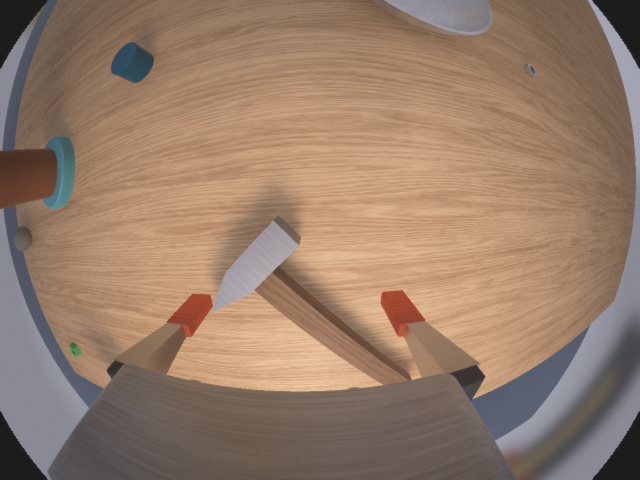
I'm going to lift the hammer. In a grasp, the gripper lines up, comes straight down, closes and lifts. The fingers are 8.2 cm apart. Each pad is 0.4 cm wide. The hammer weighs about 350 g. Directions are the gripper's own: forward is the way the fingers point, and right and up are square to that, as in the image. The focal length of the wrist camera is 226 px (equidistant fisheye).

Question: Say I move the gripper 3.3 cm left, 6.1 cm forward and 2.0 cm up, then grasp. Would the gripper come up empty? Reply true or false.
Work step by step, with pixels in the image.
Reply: Open fingertips: (201, 234) and (310, 231)
Their height above the table: 1.2 cm
Way in: clear.
The fingers overlap it by 1.1 cm from their tips.
They meet a corner or a slope.
That's too steep for friction to hold.
Answer: true
